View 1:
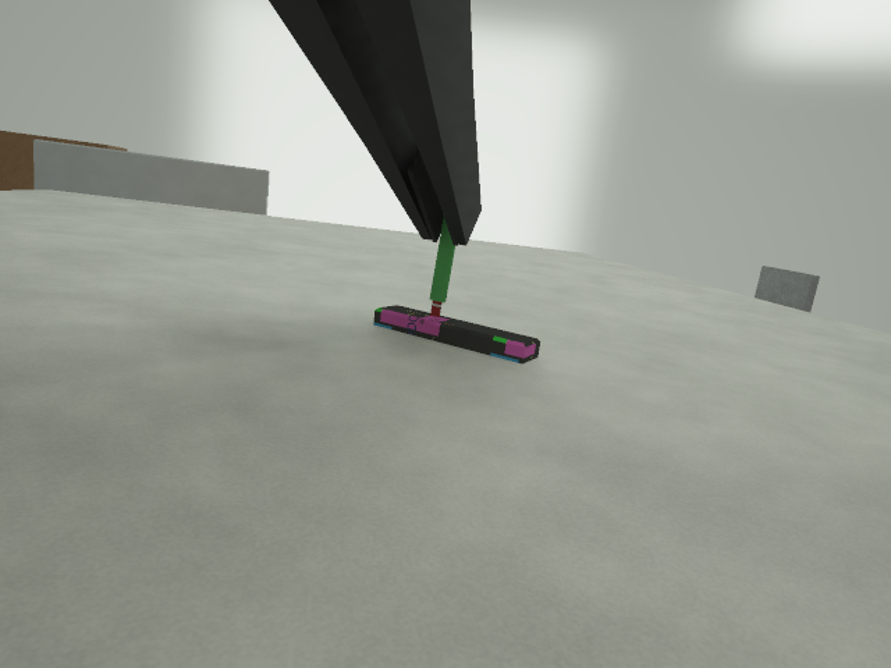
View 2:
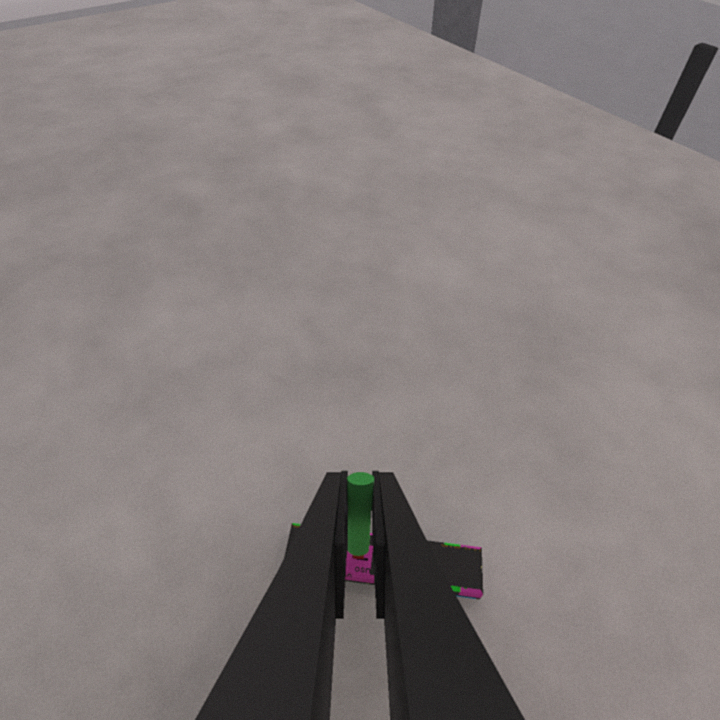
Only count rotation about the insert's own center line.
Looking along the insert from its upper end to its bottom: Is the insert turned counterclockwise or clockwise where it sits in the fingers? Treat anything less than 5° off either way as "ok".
ok
